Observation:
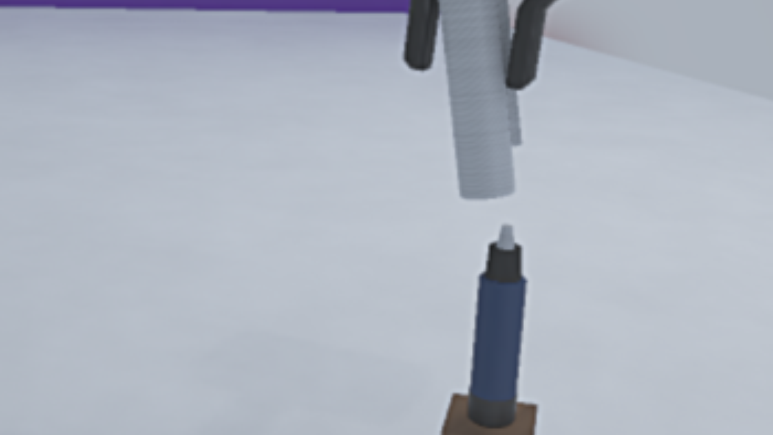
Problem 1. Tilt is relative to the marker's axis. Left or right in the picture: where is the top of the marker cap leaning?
Left

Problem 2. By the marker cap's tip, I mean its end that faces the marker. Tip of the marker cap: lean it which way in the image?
Left

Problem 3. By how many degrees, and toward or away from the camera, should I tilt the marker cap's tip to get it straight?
5 degrees, away from the camera.

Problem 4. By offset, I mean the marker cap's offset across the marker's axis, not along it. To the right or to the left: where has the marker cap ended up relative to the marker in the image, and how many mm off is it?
To the left, 5 mm

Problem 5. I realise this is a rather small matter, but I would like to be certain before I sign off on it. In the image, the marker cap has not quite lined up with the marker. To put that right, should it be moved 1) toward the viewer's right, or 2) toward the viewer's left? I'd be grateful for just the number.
1
